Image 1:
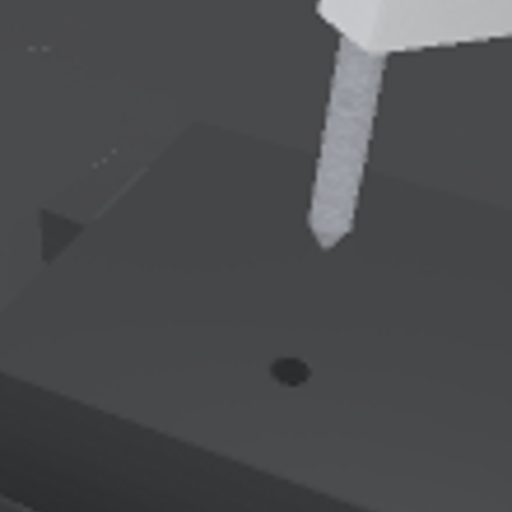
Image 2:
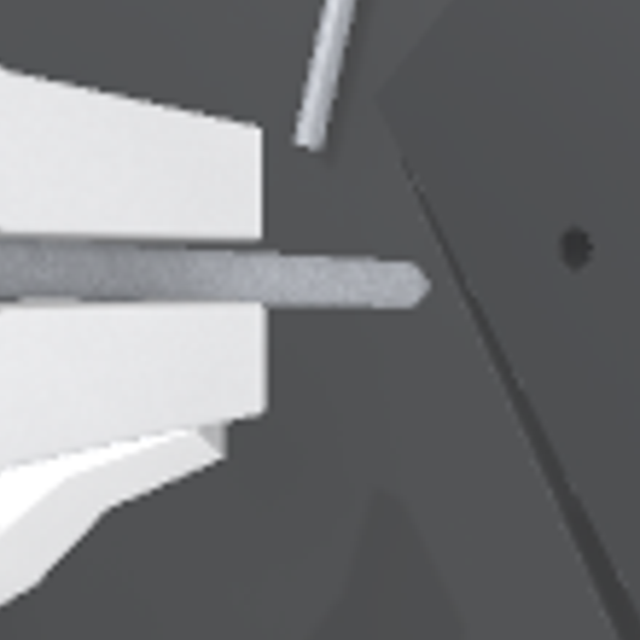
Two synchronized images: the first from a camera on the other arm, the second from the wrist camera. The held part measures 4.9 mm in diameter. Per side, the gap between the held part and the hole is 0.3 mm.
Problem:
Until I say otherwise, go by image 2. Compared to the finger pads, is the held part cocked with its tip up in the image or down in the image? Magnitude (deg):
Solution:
down, 2°
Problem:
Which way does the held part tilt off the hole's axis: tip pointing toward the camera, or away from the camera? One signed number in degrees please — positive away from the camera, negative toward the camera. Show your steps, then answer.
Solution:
Tip at (426, 285)
30 mm back along its center line: (181, 275)
If it were straight, that would be at (165, 288)
The difference has a component of 15.4 px toward the camera
At about 6.27 px/mm, that's 15.4 / 6.27 = 2.5 mm
Its rear end leans asin(2.5 / 30) = 5° that way, so its tip points away from the camera
=> 5
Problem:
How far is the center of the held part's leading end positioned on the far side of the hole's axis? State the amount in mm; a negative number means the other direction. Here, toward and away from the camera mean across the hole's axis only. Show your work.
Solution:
Image 2: tip at (426, 285), hole at (574, 248)
Image 1: tip at (325, 245), hole at (290, 370)
Let g be the gap along the axis, d the offset away from image 2's camera, and s the offset downward in image 2
s ≈ 4.5 mm
In image 2 it looks 16.1 mm out along the axis: 0.69 g + 0.73 d - 0.01 s = 16.1
In image 1 it looks 15.0 mm out along the axis: 0.76 g - 0.37 d - 0.54 s = 15.0
Solving: g = 23.1 mm, d = 0.3 mm
=> 0.3
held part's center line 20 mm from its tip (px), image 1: (356, 84)
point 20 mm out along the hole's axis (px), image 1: (305, 246)
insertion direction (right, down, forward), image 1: [-0.03, 0.72, 0.69]
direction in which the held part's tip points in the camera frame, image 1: [-0.09, 0.77, 0.63]
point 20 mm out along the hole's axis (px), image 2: (450, 245)
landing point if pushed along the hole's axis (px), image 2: (572, 284)
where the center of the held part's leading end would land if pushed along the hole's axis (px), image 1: (306, 391)
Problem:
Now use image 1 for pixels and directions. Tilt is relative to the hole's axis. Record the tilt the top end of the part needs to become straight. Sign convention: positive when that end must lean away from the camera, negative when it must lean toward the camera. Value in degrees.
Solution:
-4°
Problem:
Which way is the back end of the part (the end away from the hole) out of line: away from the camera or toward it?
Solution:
Away from the camera
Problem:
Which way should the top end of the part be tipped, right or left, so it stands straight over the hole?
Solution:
It should be tipped left.
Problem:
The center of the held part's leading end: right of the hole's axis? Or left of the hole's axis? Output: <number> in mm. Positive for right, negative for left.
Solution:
2.3
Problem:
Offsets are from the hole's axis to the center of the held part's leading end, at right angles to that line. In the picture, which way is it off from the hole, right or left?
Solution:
right
